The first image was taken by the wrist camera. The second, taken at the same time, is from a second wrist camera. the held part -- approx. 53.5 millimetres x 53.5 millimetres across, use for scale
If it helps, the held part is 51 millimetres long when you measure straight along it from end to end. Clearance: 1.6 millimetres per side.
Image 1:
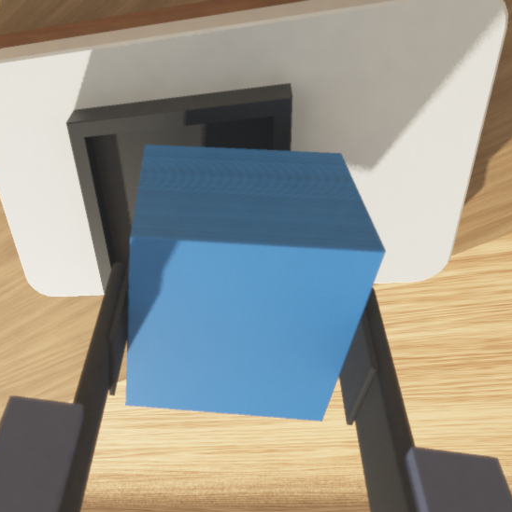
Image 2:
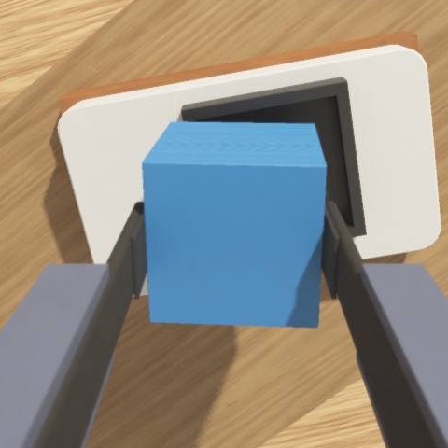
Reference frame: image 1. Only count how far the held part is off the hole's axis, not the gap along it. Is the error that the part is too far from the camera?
No
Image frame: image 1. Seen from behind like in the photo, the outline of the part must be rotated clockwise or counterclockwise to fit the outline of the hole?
counterclockwise
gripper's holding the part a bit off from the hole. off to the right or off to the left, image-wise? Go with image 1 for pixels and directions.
to the right
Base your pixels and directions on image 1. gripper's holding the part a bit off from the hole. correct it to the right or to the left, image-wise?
to the left
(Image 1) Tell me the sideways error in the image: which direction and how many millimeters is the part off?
Right, 14.5 mm
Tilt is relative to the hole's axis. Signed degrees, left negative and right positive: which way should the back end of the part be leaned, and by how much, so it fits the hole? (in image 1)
-3.7°
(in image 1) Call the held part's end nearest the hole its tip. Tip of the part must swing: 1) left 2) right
2
